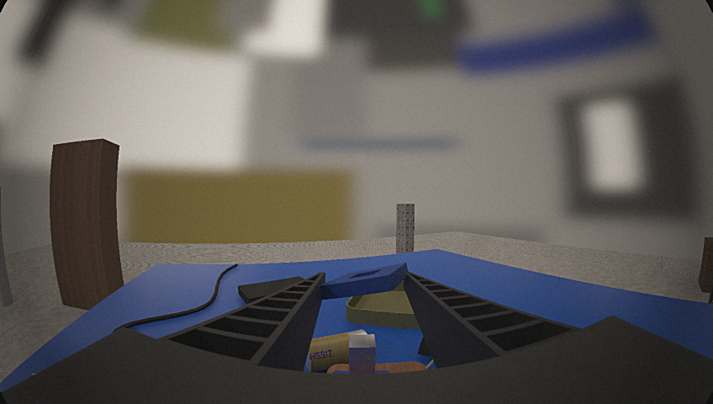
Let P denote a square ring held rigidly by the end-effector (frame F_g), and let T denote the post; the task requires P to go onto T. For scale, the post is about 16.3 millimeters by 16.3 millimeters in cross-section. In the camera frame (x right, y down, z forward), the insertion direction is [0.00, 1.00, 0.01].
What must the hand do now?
Swing the square ring's top 12.9 deg right and 10.1 deg towards the camera, pivoting on its lower end. Roll it 22.3 deg counterclockwise, as seen from its top. Shift the square ring 3.5 mm left and 4.9 mm towards the camera. Then guide it straight on.
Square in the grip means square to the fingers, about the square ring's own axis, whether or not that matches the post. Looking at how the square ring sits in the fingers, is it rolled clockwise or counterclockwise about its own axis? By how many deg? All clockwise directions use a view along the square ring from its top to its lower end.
clockwise, 23.4 deg
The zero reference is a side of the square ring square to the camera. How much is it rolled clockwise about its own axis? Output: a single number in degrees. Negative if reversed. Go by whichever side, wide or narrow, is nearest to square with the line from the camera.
22.8
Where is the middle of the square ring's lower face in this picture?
(368, 287)
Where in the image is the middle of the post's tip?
(362, 340)
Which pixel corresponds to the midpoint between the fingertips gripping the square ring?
(364, 280)
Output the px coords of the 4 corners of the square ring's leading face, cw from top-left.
(320, 300), (351, 284), (409, 274), (393, 290)
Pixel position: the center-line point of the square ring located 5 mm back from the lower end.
(366, 279)
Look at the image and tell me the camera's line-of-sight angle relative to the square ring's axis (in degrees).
80.5 deg
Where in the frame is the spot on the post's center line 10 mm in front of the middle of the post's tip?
(362, 327)
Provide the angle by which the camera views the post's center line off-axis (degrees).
58.1 deg
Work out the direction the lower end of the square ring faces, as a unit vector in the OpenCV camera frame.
[0.22, 0.96, -0.17]
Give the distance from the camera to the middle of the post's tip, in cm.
16.6 cm
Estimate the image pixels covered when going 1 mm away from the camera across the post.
0.8
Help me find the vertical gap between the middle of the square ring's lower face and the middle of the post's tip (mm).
35.6 mm
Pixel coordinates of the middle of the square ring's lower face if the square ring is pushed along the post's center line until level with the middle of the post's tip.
(367, 336)
